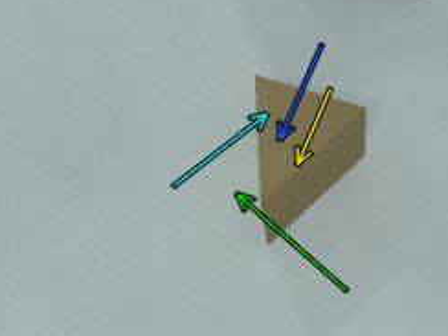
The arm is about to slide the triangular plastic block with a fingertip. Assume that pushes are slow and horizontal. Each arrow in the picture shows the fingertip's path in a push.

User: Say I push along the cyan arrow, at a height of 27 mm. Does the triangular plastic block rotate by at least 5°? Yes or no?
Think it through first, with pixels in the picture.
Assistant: The push goes from (174, 185) to (266, 114).
In the picture, it goes mostly right.
The center of mass is at (296, 151). Projected to the push's height, it's at (294, 134).
The push's line passes above the center of mass.
Pushing right, above the center of mass, turns it clockwise.
Answer: Yes
